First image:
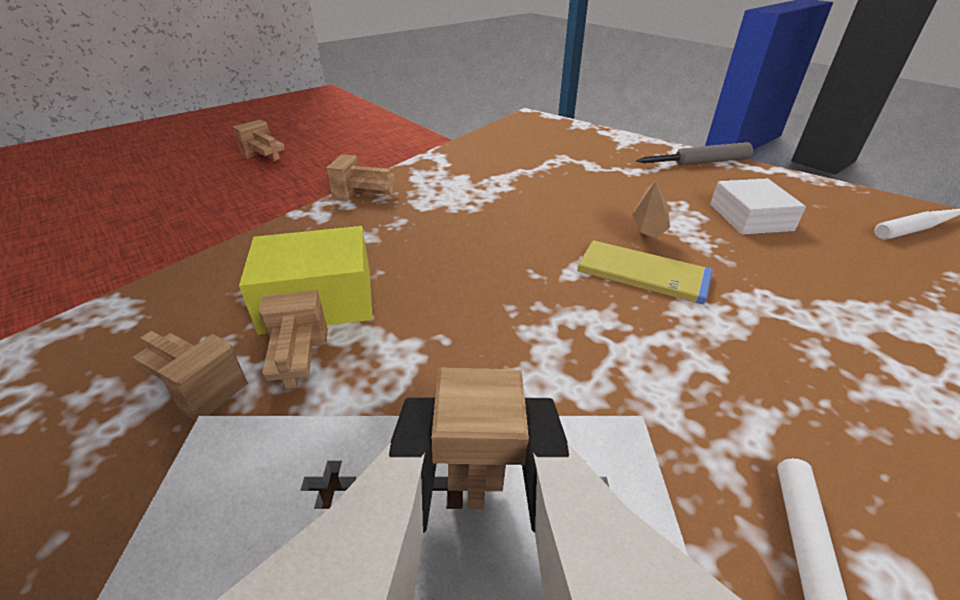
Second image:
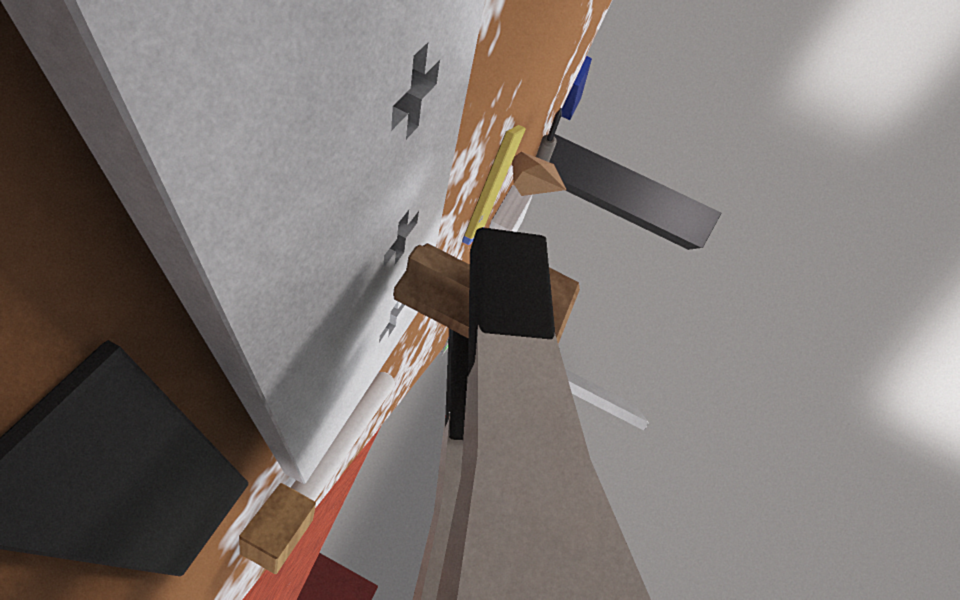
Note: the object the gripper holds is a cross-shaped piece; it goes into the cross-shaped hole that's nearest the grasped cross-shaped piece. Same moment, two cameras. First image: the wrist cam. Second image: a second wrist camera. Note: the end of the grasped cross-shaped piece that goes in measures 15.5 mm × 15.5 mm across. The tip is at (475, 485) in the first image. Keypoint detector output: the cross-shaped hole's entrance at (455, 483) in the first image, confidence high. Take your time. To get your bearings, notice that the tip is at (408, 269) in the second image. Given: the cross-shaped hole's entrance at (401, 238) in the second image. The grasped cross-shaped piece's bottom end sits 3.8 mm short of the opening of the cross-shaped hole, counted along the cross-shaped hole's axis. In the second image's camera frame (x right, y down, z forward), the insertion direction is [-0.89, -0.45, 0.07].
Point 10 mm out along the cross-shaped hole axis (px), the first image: (454, 464)
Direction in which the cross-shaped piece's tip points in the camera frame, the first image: [-0.03, 0.79, 0.61]
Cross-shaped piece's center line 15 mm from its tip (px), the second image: (465, 298)
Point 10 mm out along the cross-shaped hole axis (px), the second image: (440, 257)
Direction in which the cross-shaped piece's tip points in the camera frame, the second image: [-0.89, -0.46, 0.03]
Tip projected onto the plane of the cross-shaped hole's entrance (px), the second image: (394, 262)
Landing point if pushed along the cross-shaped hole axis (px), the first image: (475, 492)
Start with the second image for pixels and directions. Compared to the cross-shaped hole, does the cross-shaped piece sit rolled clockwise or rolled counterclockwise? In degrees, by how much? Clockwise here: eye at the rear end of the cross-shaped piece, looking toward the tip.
0°
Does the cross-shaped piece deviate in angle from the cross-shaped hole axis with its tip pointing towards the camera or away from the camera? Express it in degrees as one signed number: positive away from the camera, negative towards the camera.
-2
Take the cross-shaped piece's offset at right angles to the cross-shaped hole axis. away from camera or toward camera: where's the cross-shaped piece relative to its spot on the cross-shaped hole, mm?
away from camera, 3 mm
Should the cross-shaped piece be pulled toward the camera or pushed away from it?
pulled
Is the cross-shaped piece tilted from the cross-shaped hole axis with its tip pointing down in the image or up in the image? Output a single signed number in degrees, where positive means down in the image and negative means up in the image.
0
